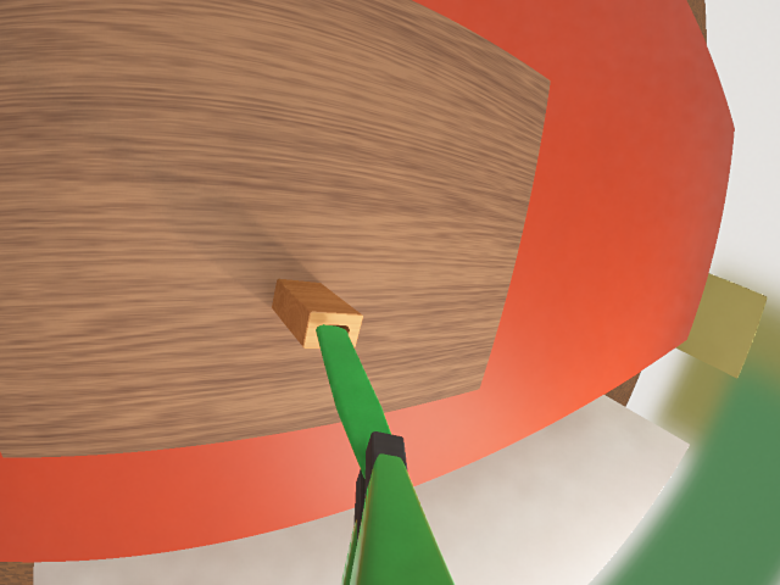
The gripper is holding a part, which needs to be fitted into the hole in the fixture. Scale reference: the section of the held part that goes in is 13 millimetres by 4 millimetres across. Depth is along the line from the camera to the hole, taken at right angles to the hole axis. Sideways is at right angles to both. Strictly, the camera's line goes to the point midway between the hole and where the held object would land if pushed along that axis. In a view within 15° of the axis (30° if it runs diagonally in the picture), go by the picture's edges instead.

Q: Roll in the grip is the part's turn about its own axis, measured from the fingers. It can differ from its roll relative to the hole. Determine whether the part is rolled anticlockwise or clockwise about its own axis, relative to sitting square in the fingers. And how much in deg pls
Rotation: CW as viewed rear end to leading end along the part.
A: 0°

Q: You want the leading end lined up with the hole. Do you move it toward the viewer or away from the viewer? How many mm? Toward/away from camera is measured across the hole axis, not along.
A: 4.3 mm away

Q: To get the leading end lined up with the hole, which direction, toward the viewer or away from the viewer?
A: Away

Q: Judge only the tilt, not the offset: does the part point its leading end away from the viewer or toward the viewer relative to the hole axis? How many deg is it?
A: 15° away

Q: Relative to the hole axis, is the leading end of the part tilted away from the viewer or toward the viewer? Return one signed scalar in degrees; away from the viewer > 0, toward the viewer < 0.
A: 15
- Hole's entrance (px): (334, 331)
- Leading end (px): (330, 328)
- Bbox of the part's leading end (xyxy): [321, 324, 339, 331]
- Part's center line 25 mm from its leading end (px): (339, 354)
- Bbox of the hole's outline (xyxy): [317, 324, 349, 338]
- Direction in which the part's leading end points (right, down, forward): [-0.26, -0.30, 0.92]
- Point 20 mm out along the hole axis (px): (356, 352)
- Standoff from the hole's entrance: 2.4 mm
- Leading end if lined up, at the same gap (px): (336, 333)
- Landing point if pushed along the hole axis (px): (327, 325)
